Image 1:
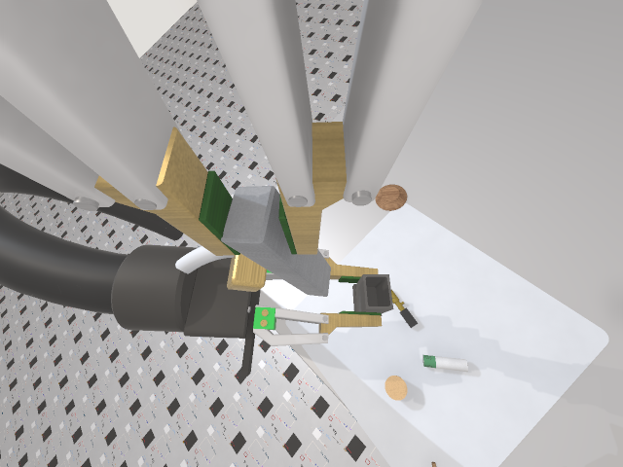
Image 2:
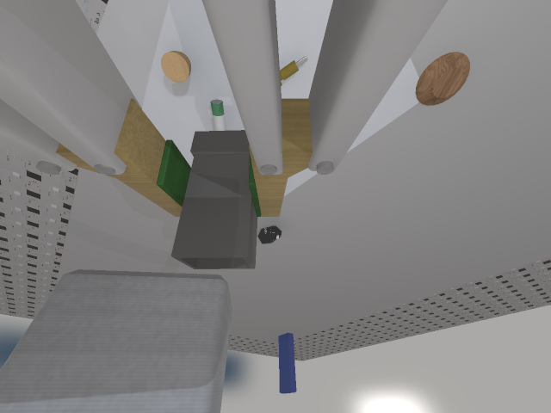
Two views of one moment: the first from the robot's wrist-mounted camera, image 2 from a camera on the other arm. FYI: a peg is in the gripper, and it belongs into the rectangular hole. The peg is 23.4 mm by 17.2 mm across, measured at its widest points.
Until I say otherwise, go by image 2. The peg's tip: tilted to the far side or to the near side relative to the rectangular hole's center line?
Far side
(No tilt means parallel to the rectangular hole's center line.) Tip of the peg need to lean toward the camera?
Yes
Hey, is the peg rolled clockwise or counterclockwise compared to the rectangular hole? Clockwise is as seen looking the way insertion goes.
Clockwise
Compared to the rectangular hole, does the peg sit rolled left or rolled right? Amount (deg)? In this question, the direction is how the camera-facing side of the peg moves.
8.2 deg right
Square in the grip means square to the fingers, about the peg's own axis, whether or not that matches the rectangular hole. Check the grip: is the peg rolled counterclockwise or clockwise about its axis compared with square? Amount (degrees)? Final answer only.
8.3 deg clockwise
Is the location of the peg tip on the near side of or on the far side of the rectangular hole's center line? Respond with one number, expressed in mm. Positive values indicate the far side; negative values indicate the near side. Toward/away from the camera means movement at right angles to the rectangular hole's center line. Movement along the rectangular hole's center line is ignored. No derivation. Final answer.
-47
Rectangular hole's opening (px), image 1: (377, 291)
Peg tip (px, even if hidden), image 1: (319, 280)
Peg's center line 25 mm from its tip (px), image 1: (310, 272)
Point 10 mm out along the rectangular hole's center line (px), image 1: (380, 289)
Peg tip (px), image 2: (164, 289)
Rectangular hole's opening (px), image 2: (217, 263)
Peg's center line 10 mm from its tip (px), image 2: (142, 358)
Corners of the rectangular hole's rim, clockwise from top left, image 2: (178, 258), (243, 257), (250, 268), (196, 268)
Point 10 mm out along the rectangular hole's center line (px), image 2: (214, 289)
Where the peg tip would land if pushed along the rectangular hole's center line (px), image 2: (182, 211)
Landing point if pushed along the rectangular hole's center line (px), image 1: (319, 284)
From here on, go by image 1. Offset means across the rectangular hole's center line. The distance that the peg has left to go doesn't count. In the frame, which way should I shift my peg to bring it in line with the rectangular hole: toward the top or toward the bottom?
bottom
